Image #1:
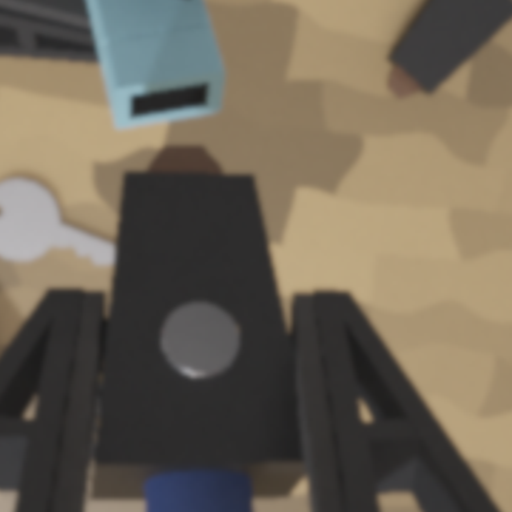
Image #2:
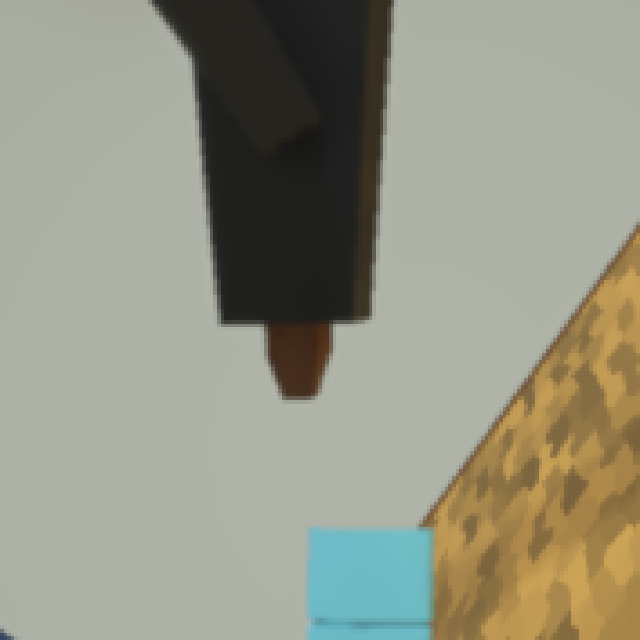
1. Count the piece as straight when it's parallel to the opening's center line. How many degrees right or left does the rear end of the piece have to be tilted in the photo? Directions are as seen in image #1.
10° right.

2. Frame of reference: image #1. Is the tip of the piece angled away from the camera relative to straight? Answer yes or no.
yes

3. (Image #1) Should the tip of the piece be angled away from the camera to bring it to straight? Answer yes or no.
no

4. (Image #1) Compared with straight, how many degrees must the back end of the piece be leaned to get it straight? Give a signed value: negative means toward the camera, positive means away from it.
+3°

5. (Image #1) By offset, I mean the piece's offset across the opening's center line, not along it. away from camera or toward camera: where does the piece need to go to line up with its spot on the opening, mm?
away from camera, 6 mm

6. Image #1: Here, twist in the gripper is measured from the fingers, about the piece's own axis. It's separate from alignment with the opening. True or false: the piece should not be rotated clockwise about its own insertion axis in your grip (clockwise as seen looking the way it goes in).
True

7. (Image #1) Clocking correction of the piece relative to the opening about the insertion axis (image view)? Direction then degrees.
CCW 4 deg
